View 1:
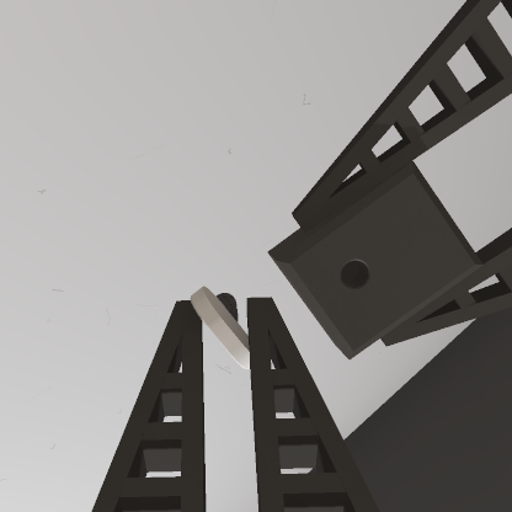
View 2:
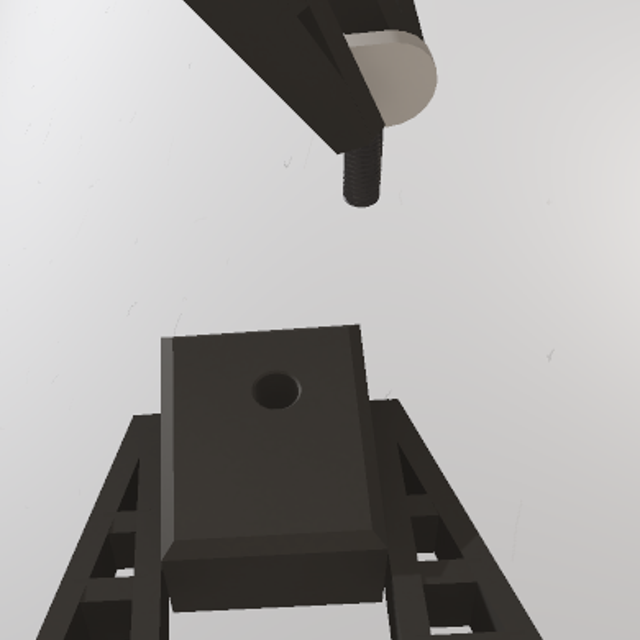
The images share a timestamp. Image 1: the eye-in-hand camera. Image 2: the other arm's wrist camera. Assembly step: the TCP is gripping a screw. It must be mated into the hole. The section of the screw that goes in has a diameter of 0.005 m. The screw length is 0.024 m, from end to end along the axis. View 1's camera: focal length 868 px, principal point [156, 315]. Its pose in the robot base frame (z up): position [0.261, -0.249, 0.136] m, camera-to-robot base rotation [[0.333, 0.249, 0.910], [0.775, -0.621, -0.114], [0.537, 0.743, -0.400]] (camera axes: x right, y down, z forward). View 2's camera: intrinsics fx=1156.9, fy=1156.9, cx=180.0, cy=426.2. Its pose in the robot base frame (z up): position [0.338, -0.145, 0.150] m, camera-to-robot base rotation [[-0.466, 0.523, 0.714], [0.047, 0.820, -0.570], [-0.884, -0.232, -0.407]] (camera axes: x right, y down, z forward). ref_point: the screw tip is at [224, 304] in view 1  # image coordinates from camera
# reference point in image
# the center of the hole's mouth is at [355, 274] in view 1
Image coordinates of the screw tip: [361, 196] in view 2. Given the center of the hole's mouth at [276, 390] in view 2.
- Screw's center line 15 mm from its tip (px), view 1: [225, 324]
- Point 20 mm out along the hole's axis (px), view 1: [381, 290]
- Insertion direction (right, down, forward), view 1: [-0.02, -0.20, 0.98]
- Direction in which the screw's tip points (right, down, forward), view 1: [0.07, -0.25, 0.97]
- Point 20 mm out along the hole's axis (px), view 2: [271, 286]
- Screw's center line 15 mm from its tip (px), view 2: [365, 100]
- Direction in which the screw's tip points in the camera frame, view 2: [0.09, 0.64, 0.76]
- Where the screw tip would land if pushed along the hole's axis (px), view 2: [359, 239]
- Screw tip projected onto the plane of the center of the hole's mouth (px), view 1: [220, 297]

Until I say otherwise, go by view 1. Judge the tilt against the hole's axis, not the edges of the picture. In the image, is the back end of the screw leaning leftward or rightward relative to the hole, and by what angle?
Leftward, 5°

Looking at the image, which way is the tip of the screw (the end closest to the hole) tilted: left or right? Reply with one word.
right

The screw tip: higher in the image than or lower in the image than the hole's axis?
Lower

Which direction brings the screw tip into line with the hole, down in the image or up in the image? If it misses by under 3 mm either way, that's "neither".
Up

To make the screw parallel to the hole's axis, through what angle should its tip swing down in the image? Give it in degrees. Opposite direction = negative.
3

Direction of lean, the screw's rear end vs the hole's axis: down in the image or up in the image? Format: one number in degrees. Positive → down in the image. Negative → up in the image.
3

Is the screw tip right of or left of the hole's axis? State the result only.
Left

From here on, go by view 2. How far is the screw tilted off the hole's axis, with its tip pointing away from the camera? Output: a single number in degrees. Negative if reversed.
-6

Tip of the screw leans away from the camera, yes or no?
No

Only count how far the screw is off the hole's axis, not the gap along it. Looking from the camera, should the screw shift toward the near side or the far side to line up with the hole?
Near side

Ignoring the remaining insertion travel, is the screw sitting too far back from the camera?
Yes.
